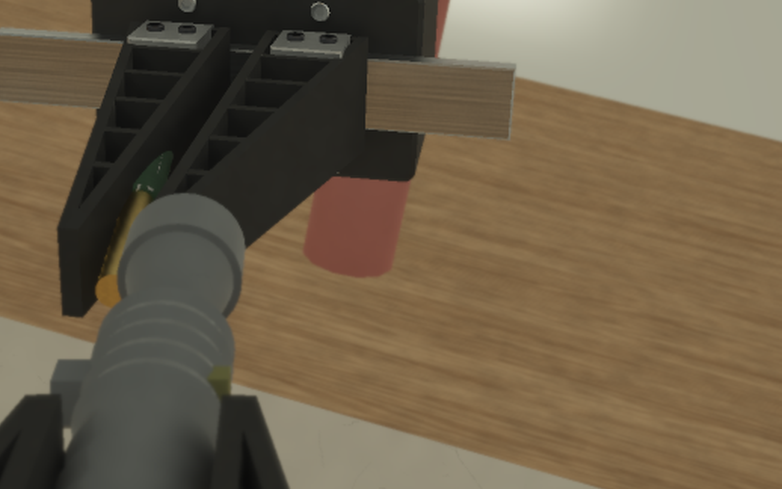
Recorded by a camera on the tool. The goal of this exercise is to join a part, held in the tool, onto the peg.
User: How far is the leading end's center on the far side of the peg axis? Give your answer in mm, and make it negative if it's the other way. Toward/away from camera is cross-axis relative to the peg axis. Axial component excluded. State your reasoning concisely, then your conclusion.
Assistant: Leading end at (186, 247), peg at (114, 291)
Gap along the axis ≈ 11.1 mm
Pushed straight on, it lands at (191, 218)
Its miss has a component of 87.6 px to the near side
Scale that way ≈ 5.52 px/mm
Offset = 87.6 / 5.52 = 15.9 mm
Answer: -15.9
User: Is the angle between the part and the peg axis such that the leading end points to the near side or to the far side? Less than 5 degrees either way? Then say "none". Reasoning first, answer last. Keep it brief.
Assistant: Leading end at (186, 247)
50 mm back along its center line: (151, 419)
If it were straight, that would be at (154, 424)
The difference has a component of 4.1 px to the near side
At about 7.34 px/mm, that's 4.1 / 7.34 = 0.6 mm
Its back end leans asin(0.6 / 50) = 1° that way, so its leading end points to the far side
Answer: none
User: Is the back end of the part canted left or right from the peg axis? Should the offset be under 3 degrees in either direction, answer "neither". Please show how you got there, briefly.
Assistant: Leading end at (186, 247)
50 mm back along its center line: (151, 419)
If it were straight, that would be at (154, 424)
The difference has a component of 4.1 px left
At about 8.59 px/mm, that's 4.1 / 8.59 = 0.5 mm
Its back end leans asin(0.5 / 50) = 1° that way, so its leading end points right
Answer: neither
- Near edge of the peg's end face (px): (118, 275)
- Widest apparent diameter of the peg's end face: 38 px
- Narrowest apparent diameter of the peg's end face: 33 px
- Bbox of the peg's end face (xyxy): [95, 274, 133, 308]
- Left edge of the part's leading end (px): (128, 234)
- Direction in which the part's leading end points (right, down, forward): [-0.05, -0.36, 0.93]
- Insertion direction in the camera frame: [-0.06, -0.37, 0.93]
